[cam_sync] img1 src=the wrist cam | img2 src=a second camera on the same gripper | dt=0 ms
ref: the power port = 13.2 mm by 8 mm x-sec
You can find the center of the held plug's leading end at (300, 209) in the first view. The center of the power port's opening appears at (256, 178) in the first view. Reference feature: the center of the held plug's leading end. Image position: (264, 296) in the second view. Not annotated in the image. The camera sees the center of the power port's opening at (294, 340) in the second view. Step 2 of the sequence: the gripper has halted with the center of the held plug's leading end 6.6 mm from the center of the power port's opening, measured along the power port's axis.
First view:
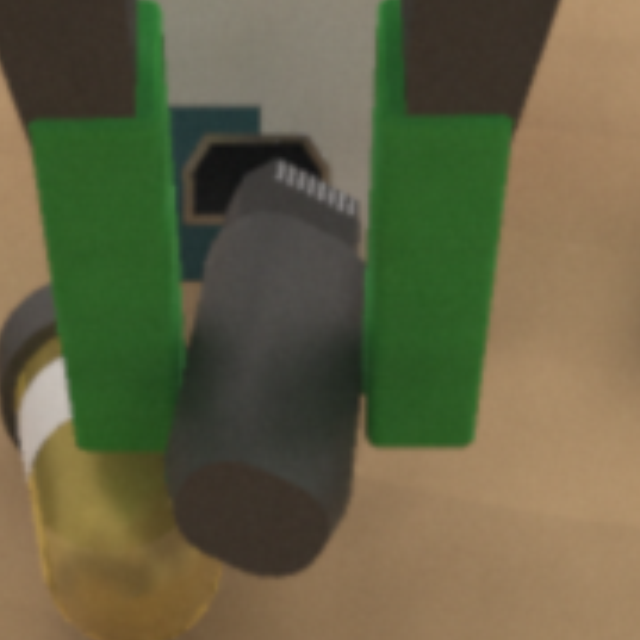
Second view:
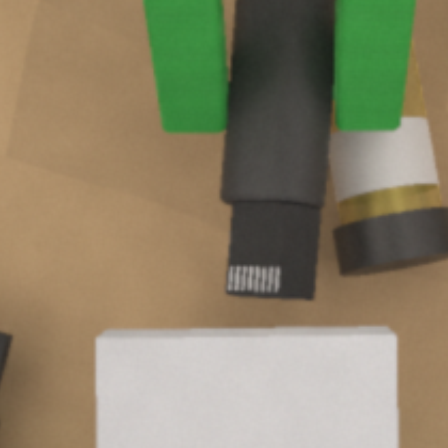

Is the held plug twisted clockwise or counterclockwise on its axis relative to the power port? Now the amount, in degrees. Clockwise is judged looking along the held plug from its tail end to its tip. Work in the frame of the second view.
27° clockwise
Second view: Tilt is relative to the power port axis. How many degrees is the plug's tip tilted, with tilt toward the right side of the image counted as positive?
-5°
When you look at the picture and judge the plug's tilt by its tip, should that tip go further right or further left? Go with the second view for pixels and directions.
The tip should go further right.
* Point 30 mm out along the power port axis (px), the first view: (257, 330)
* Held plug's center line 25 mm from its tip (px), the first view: (280, 338)
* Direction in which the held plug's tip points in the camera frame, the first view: [0.07, -0.67, 0.73]
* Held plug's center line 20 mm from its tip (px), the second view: (275, 164)
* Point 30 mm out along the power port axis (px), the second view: (291, 140)
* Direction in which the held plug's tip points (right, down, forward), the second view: [-0.08, 1.00, -0.02]
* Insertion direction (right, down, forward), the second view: [0.01, 1.00, -0.02]
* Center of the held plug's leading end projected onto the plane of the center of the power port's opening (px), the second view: (265, 340)
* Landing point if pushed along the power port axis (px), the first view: (299, 178)
